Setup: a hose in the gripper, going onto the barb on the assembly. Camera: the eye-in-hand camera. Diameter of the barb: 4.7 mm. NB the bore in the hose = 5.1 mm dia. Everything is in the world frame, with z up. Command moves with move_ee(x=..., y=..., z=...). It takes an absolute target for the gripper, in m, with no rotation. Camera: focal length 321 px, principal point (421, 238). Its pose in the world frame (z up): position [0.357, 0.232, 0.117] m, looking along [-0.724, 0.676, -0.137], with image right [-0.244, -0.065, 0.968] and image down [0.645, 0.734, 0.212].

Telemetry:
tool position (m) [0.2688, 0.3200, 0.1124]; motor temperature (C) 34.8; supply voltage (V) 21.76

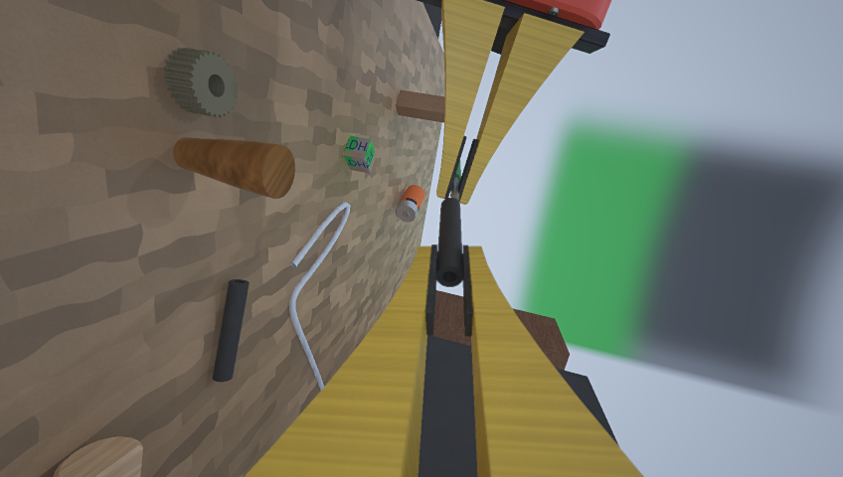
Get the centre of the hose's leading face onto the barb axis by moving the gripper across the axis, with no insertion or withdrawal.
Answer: move_ee(x=0.2687, y=0.3218, z=0.1148)
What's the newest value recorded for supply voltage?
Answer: 21.76 V
